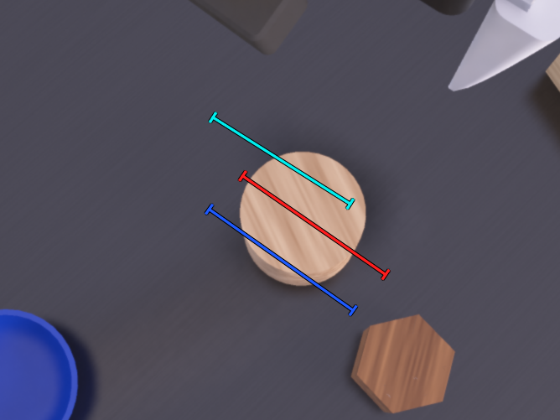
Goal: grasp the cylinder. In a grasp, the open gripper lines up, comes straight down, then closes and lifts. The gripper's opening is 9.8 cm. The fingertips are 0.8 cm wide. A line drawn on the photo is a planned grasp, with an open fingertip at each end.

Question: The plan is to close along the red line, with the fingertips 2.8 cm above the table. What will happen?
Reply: It's held firmly, and lifts cleanly.
